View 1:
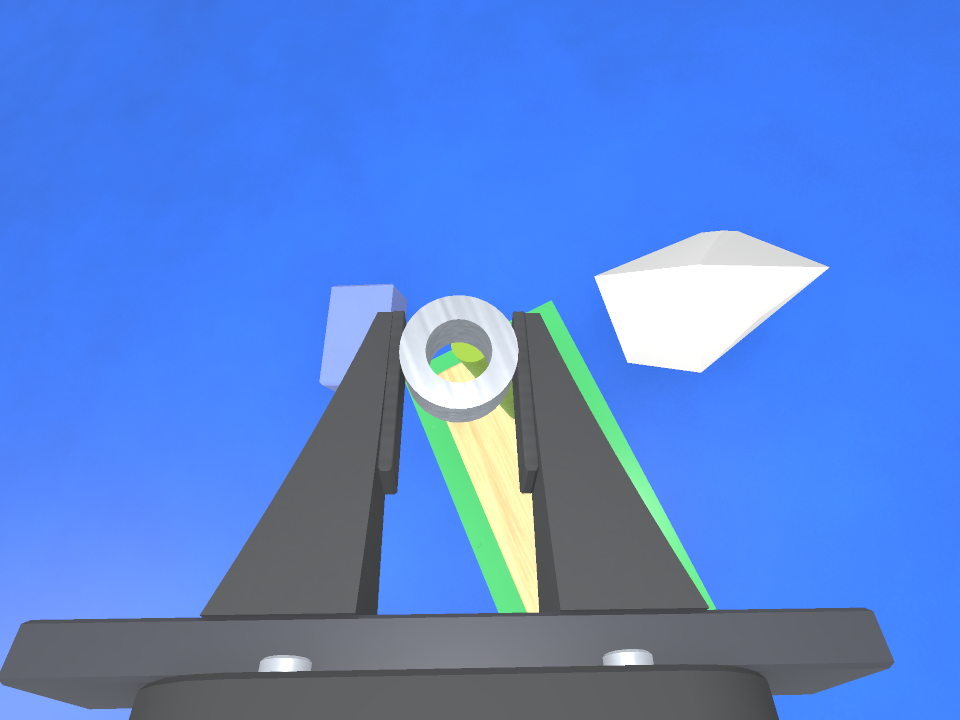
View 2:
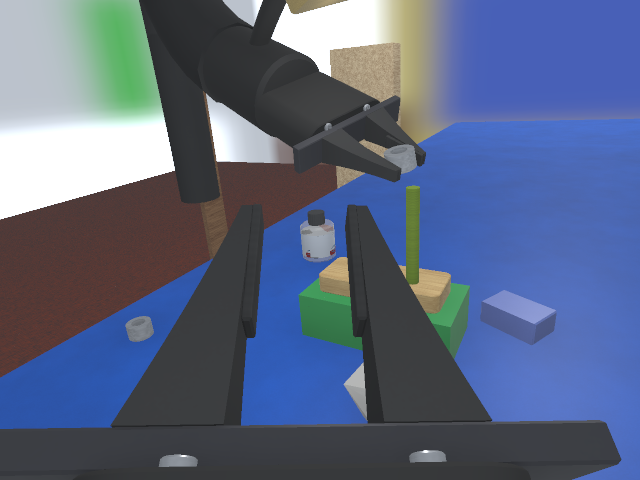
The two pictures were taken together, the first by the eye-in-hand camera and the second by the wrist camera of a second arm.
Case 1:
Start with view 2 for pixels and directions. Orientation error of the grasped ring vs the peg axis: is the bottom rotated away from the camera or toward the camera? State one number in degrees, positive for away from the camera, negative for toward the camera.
11.0
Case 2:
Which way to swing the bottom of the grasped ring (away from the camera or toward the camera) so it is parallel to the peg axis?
toward
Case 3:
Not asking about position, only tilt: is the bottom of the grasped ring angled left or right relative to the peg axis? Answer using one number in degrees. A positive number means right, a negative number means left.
9.0
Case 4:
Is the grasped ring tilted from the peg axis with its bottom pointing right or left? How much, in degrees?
9.0° right
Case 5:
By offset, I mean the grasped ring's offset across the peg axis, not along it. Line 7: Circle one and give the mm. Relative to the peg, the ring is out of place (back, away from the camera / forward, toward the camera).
Back, away from the camera, 5.5 mm
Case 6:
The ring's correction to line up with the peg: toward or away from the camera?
Toward
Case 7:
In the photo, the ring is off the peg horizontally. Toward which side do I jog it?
The right side
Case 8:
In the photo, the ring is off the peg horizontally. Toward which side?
The left side
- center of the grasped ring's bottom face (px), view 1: (458, 370)
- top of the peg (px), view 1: (471, 341)
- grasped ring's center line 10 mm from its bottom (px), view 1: (459, 352)
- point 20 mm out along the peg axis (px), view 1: (443, 303)
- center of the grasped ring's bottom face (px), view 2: (401, 168)
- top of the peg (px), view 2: (413, 187)
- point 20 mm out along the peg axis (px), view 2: (413, 153)
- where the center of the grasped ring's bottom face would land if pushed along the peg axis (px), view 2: (401, 185)
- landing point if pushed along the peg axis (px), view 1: (472, 385)
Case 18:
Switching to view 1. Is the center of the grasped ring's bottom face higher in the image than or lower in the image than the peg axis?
lower
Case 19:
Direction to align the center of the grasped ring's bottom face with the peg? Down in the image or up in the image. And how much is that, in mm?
8.6 mm up
